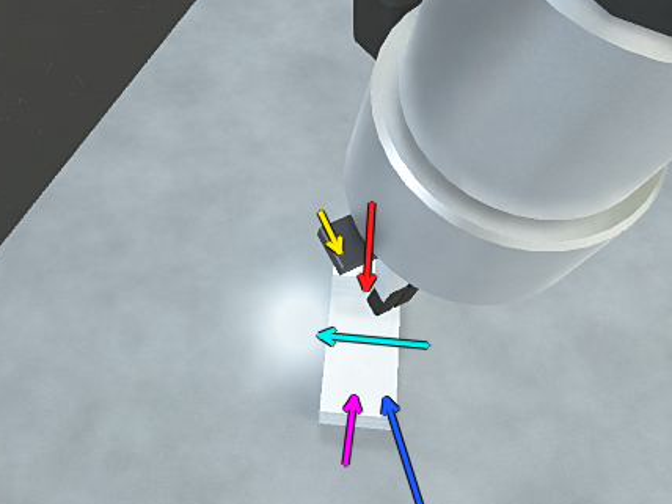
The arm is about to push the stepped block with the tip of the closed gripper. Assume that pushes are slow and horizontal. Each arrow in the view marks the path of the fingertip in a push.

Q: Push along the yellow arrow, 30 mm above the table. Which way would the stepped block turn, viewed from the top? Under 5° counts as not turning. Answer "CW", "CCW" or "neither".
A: neither
